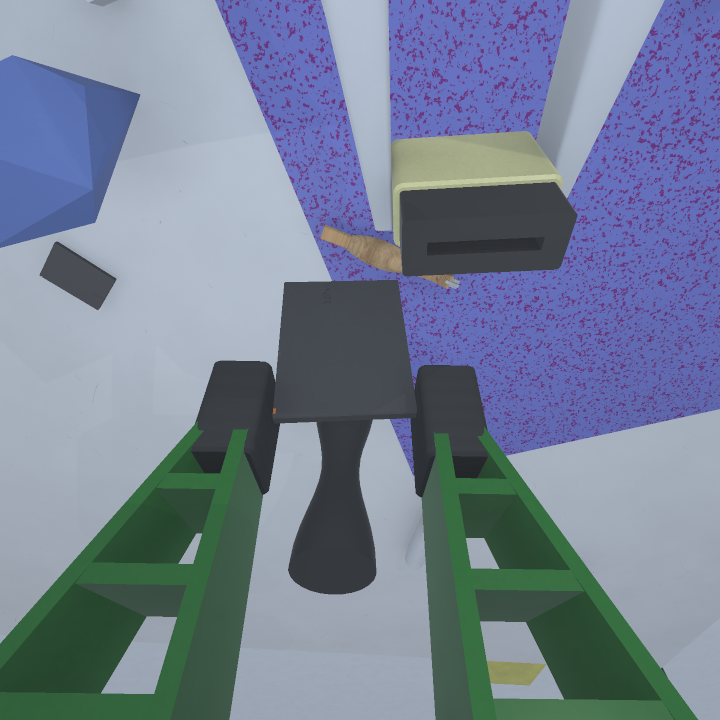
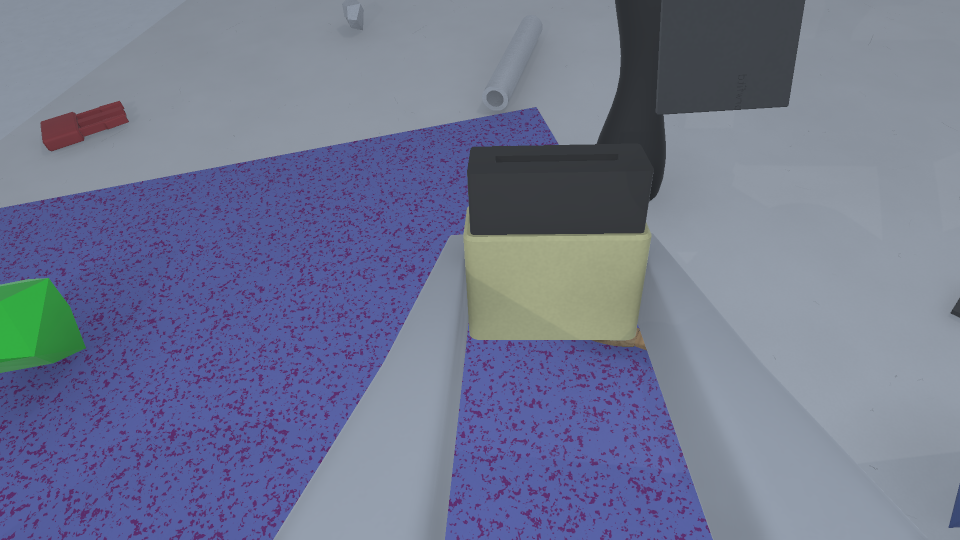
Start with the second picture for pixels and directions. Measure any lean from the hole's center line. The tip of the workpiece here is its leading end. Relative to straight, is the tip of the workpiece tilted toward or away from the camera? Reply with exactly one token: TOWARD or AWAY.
TOWARD
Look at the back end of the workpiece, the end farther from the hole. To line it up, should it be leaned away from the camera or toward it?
Toward it
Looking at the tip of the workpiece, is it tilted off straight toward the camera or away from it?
Toward
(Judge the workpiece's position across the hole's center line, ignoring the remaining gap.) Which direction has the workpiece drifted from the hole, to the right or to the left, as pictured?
It has drifted to the right.
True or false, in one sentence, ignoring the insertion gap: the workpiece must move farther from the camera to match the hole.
False, it must not move farther from the camera.
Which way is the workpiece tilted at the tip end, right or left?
Right
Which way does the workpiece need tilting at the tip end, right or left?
Left
